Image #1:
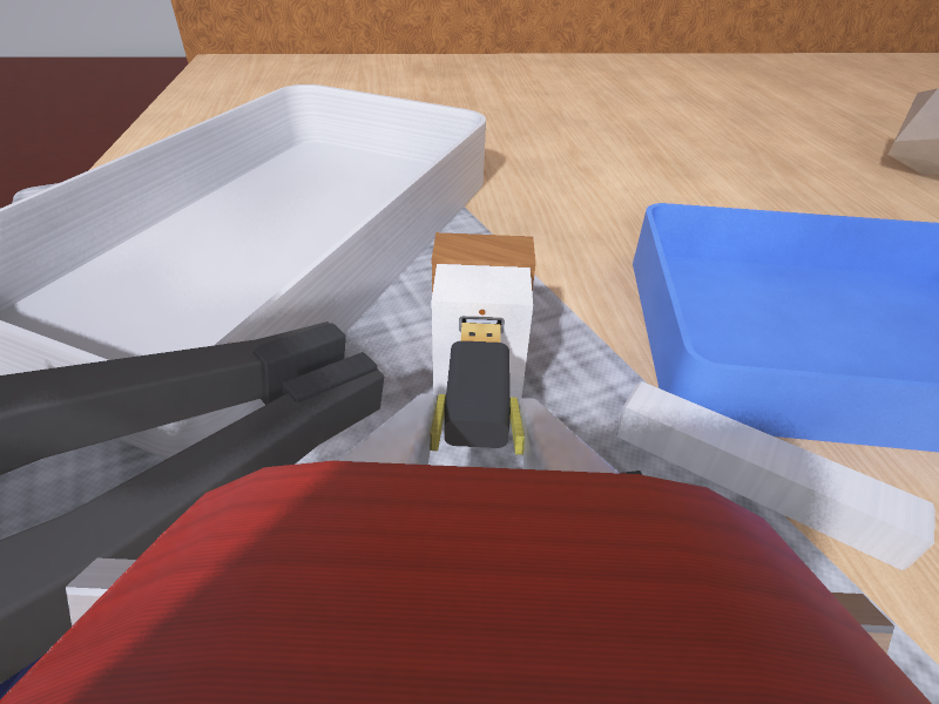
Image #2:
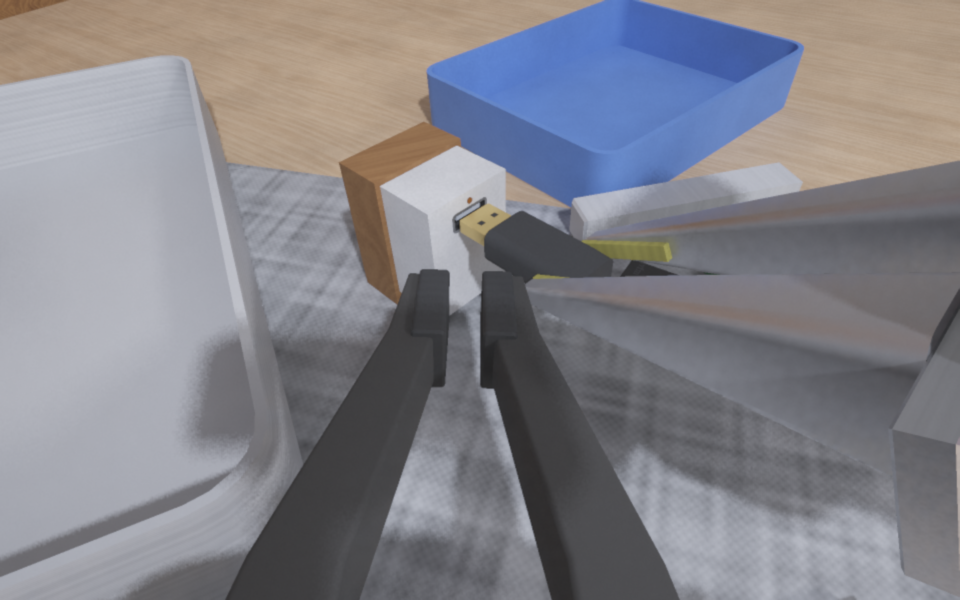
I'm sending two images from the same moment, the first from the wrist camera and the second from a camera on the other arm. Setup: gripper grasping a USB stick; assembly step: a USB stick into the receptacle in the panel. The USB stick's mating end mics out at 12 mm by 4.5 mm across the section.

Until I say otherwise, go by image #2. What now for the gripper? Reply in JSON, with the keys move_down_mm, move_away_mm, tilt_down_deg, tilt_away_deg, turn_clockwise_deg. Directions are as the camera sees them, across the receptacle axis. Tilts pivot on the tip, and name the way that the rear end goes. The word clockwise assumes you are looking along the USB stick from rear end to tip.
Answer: {"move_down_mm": 0.0, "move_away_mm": 0.3, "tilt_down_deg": 0, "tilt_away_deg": 0, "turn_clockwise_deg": 0}
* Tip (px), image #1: [480, 328]
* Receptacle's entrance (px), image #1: [481, 325]
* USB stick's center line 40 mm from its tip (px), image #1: [476, 424]
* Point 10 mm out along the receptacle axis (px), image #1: [480, 345]
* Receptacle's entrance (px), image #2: [470, 215]
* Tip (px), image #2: [474, 217]
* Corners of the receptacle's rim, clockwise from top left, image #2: [454, 217], [484, 198], [485, 212], [455, 231]
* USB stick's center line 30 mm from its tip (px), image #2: [552, 262]
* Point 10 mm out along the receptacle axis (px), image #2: [494, 228]
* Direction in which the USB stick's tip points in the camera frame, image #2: [-0.70, -0.48, 0.53]
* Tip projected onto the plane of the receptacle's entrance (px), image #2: [469, 214]
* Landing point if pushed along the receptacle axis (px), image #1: [481, 324]
